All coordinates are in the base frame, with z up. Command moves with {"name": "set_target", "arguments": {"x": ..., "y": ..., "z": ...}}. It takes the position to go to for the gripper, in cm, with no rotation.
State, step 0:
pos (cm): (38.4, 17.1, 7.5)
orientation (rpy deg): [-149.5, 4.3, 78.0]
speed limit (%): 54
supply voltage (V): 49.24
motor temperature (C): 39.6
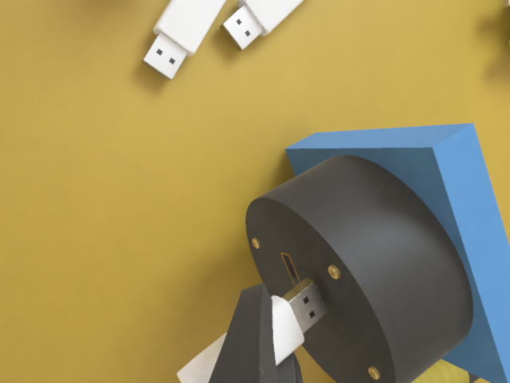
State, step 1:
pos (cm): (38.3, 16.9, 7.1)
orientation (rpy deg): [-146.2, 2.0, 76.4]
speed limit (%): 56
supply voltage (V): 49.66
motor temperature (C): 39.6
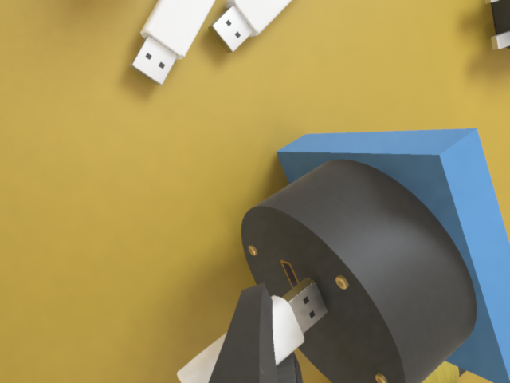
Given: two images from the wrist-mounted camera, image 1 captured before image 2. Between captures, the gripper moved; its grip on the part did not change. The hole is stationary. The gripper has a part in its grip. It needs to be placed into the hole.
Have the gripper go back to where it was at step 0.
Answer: {"name": "set_target", "arguments": {"x": 38.4, "y": 17.1, "z": 7.5}}
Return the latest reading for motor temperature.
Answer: 39.6 C
